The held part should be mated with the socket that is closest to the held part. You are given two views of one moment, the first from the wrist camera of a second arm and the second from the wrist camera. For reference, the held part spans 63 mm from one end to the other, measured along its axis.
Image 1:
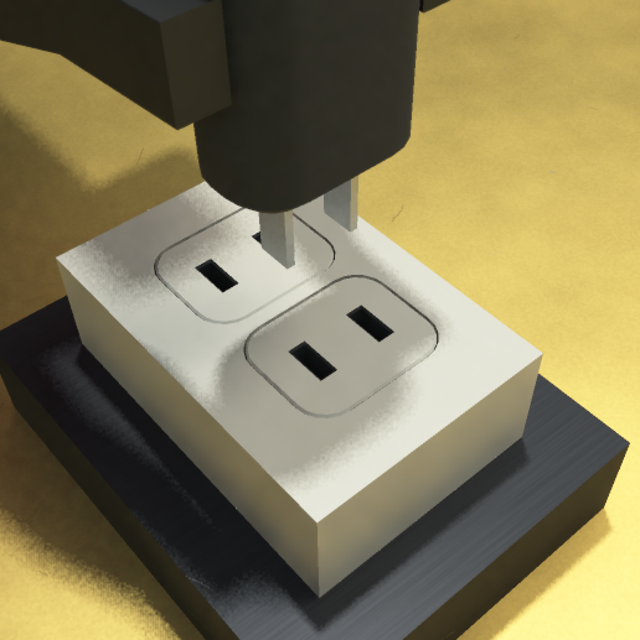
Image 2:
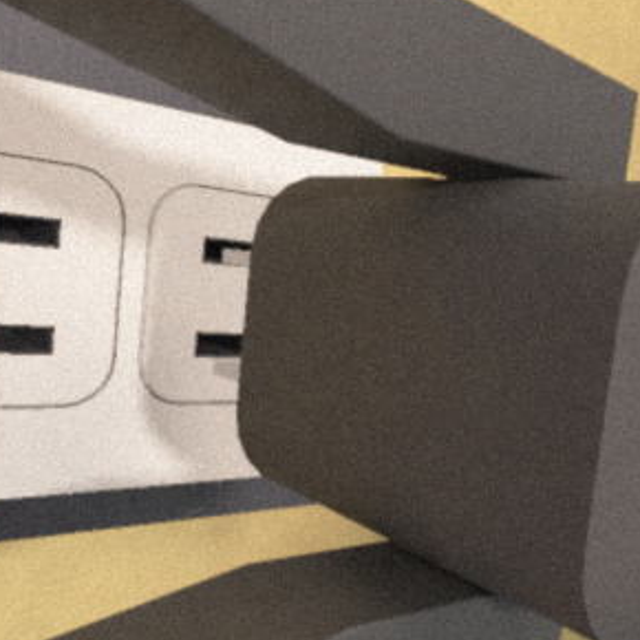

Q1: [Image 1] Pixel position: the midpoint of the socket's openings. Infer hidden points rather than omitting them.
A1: [341, 341]
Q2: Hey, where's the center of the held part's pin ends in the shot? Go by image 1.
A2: [310, 239]
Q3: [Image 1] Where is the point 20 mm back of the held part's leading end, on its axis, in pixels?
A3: [306, 132]
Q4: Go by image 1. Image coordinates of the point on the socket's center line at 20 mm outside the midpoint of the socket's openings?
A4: [342, 253]
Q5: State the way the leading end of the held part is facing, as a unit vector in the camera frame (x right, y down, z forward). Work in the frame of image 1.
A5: [0.00, 0.65, 0.76]
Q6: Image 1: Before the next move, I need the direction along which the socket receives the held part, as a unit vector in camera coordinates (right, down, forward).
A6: [0.00, 0.65, 0.76]
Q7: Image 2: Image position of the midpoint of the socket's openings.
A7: [227, 299]
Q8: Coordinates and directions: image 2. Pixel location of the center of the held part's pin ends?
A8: [241, 312]
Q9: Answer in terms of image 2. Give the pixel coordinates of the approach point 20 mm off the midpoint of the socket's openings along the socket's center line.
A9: [308, 318]
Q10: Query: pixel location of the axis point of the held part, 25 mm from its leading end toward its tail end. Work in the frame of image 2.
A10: [371, 345]
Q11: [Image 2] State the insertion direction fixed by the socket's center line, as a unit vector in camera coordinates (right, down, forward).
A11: [-0.68, -0.18, 0.71]
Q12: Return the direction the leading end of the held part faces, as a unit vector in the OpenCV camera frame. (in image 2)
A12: [-0.68, -0.18, 0.71]
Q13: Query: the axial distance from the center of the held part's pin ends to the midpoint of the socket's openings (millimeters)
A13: 17.6
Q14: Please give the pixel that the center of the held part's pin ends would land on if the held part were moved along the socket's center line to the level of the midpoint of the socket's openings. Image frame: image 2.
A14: [174, 296]
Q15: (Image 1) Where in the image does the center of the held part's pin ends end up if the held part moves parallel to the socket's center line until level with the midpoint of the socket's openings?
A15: [312, 316]
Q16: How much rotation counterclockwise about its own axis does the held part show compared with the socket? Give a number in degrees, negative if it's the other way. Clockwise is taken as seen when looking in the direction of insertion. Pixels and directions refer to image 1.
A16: 0
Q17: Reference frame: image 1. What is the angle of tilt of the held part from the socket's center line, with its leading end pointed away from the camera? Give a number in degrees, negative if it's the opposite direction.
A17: 0
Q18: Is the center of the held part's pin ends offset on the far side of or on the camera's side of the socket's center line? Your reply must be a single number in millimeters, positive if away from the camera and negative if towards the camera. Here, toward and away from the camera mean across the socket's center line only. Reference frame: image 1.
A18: 5.8
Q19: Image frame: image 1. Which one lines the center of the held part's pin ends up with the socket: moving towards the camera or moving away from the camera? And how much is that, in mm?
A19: 5.8 mm towards
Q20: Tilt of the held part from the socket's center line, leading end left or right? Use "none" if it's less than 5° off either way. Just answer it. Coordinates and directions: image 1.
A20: none
